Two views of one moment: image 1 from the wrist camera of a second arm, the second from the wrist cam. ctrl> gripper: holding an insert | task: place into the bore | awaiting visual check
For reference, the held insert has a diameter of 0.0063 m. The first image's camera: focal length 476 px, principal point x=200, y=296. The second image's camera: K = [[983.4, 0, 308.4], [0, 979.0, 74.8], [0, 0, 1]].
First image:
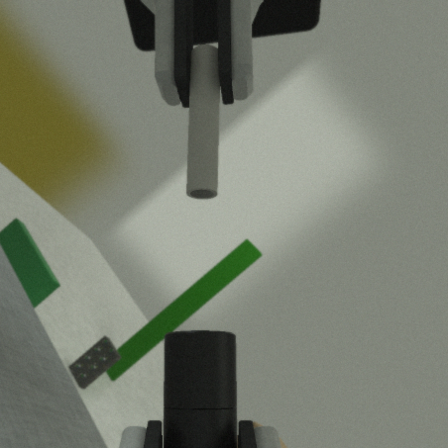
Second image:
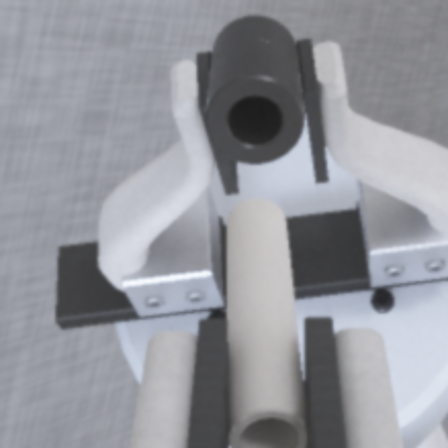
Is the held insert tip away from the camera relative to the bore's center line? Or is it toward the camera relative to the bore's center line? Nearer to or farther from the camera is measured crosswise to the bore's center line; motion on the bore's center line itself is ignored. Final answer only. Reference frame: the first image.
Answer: away
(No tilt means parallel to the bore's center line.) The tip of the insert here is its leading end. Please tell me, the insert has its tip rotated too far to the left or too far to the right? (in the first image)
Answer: Too far to the left.
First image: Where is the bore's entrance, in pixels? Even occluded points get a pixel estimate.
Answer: x=200, y=333
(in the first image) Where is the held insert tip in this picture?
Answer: x=201, y=193
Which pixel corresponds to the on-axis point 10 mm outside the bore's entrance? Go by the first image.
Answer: x=200, y=281
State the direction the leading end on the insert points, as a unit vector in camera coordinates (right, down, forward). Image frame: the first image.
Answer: [-0.03, 0.99, -0.15]
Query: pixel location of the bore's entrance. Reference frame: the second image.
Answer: x=255, y=122
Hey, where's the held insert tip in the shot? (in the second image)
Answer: x=256, y=223
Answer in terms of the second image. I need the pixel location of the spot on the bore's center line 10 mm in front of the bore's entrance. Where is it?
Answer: x=255, y=157
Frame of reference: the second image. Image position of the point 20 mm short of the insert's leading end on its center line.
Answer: x=263, y=348
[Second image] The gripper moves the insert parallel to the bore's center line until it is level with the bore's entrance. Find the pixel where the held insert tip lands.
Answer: x=255, y=110
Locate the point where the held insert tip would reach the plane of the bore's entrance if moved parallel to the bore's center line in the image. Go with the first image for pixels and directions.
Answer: x=202, y=334
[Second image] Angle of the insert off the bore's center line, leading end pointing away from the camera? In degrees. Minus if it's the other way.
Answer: -1.2
